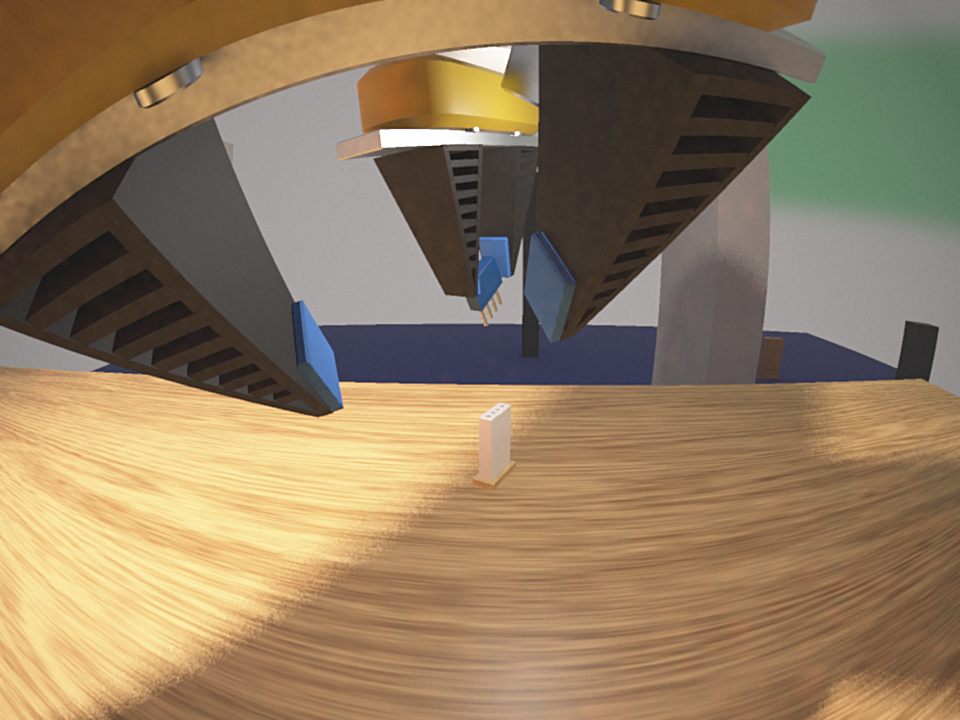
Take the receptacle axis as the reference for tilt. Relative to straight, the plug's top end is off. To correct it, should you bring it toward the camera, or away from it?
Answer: away

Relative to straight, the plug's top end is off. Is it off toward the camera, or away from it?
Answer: toward

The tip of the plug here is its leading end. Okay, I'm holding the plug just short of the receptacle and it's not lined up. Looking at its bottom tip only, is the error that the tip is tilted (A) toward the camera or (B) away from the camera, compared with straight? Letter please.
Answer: B

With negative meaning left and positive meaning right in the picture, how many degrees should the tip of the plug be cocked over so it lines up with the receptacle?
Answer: -16°

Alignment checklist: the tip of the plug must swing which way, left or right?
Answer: left

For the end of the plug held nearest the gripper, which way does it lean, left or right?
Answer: left

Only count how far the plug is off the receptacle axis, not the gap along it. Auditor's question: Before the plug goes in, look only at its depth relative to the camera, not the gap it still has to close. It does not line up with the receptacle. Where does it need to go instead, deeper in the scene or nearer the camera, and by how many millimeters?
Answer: Deeper in the scene, 8.0 mm
